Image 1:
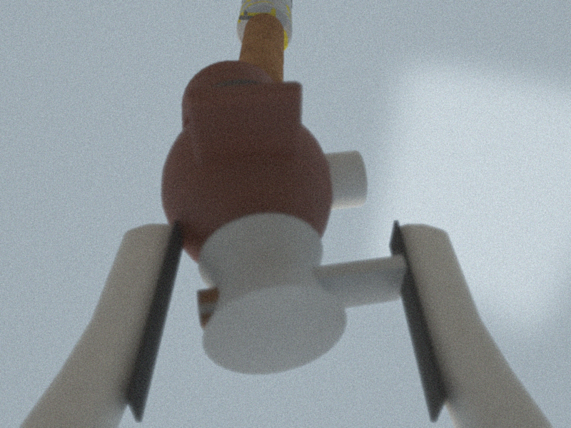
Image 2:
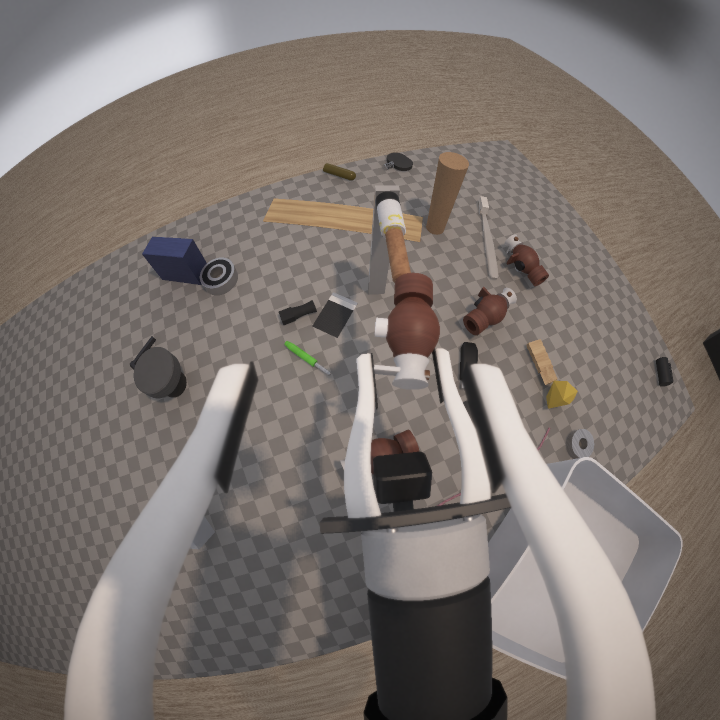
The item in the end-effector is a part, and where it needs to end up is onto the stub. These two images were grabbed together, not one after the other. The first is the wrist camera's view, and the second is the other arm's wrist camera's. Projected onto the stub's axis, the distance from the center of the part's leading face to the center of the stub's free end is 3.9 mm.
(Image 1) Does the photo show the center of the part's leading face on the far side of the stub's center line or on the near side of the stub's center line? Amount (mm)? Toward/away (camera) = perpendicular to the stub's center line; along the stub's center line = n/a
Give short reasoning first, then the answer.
Image 1: leading end at (231, 107), stub at (258, 91)
Image 2: leading end at (413, 283), stub at (402, 280)
Let g be the gap along the axis, d the offset away from image 1's camera, and s the offset to the right in image 1
s ≈ -5.5 mm
In image 1 it looks 4.3 mm out along the axis: 0.44 g + 0.9 d + 0.05 s = 4.3
In image 2 it looks 2.9 mm out along the axis: 0.84 g - 0.5 d - 0.22 s = 2.9
Solving: g = 3.9 mm, d = 3.2 mm
Answer: Far side, 3.2 mm

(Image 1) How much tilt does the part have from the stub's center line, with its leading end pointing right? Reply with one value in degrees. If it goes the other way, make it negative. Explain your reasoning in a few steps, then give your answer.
Leading end at (231, 107)
50 mm back along its center line: (263, 267)
If it were straight, that would be at (201, 269)
The difference has a component of 60.5 px right
At about 6.8 px/mm, that's 60.5 / 6.8 = 8.9 mm
Its tail end leans asin(8.9 / 50) = 10° that way, so its leading end points left
Answer: -10
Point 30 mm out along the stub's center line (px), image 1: (250, 164)
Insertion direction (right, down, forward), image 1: [0.00, -0.65, 0.76]
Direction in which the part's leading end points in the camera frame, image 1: [-0.18, -0.65, 0.74]
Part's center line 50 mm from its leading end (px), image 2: (411, 362)
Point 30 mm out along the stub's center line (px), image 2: (410, 325)
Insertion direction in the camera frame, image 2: [-0.08, -0.93, 0.35]
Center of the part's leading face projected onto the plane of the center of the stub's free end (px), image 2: (412, 278)
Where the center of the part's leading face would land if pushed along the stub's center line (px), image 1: (233, 99)

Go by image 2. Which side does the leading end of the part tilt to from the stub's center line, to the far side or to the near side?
Far side

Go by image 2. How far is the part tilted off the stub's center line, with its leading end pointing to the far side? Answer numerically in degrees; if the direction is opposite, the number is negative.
3

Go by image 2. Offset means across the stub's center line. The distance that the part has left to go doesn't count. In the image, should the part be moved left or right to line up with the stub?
Left

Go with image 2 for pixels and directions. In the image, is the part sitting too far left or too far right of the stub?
Right
